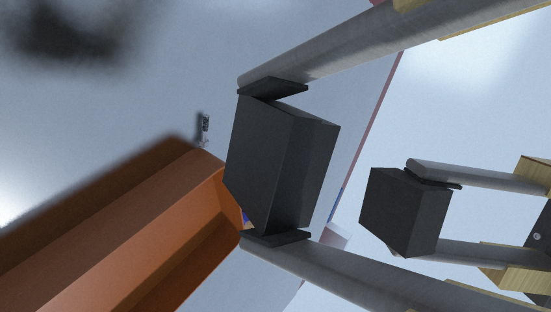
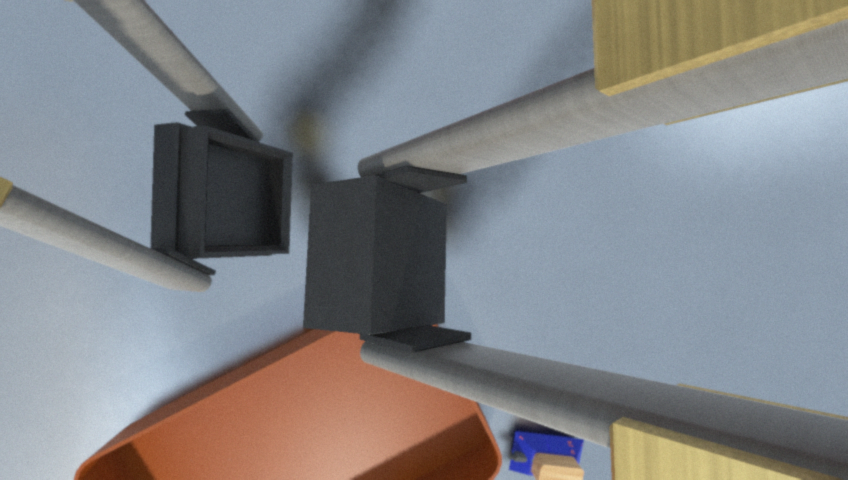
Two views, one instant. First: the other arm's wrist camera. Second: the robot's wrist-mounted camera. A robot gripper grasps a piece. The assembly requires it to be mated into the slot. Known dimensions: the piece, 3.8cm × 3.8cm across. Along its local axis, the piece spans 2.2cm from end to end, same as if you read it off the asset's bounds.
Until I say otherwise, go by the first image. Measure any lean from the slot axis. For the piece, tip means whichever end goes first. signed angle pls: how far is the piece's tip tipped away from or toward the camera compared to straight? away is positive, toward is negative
+10°
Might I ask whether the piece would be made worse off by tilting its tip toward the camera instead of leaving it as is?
No
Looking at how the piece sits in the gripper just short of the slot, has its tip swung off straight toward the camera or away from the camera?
Its tip has swung 10° away from the camera.
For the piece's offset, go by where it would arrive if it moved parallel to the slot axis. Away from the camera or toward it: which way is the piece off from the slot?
toward
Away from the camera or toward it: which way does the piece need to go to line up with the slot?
away
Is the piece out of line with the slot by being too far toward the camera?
Yes
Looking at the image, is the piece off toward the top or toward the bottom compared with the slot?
It's off toward the bottom of the image.
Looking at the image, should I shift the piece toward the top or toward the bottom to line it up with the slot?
Shift it toward the top of the image.
